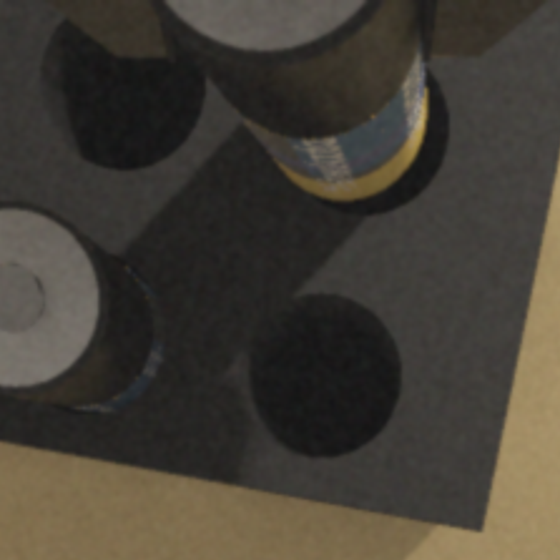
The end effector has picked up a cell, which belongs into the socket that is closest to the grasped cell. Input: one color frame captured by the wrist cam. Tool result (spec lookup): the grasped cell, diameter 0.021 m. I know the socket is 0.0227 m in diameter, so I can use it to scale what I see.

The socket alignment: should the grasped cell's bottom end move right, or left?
Right
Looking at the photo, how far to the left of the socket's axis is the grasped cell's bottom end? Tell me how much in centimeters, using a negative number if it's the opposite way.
0.28
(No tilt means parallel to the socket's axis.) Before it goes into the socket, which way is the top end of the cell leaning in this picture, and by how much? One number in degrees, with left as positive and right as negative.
3.9°
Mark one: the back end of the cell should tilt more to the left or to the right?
right
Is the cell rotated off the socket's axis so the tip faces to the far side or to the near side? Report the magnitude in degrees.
5.5 degrees to the far side
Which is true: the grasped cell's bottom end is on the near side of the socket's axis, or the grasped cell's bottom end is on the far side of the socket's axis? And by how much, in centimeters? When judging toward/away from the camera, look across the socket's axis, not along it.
0.03 cm to the far side
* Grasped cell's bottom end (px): [344, 115]
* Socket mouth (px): [365, 128]
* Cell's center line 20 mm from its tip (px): [331, 78]
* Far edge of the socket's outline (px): [366, 40]
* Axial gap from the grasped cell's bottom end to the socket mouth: 0.48 cm
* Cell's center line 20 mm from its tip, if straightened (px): [343, 59]
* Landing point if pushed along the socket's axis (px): [345, 126]
